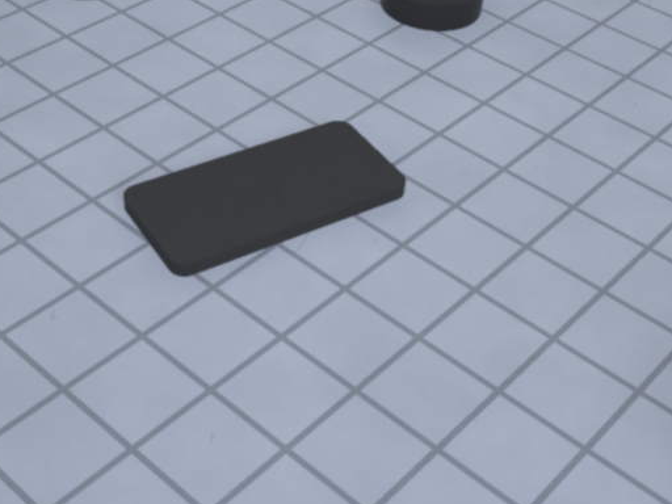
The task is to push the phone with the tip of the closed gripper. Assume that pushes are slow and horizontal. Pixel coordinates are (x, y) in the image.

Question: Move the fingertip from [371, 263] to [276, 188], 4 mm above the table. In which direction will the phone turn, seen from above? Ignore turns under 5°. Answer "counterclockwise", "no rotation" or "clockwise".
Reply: counterclockwise
